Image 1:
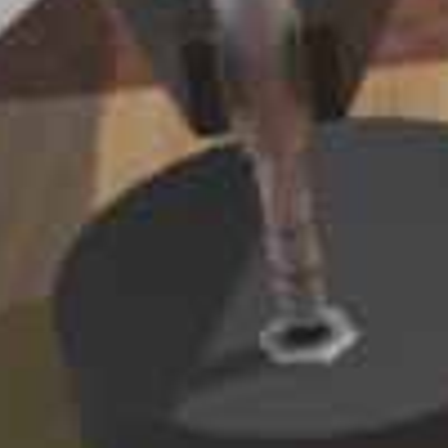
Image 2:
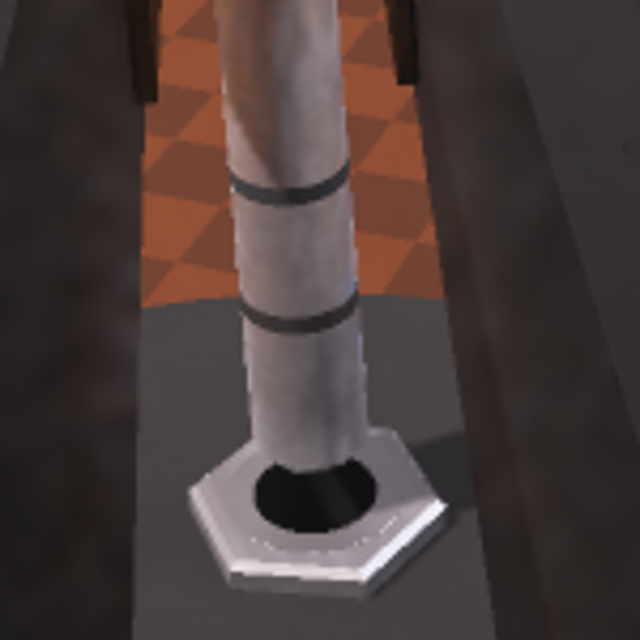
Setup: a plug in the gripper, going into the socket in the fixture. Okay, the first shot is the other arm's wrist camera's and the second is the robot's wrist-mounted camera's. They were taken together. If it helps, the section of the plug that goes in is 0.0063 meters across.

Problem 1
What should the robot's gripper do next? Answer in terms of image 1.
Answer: It's lined up and straight, so push it straight in.
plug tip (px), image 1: (304, 319)
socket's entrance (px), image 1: (307, 333)
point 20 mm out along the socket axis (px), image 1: (288, 218)
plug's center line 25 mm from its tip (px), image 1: (280, 172)
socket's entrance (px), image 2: (315, 492)
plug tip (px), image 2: (311, 446)
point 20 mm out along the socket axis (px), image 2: (288, 162)
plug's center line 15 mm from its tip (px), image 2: (291, 199)
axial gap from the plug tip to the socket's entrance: 2.7 mm
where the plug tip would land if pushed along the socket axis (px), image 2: (315, 489)
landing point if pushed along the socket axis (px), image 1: (307, 334)
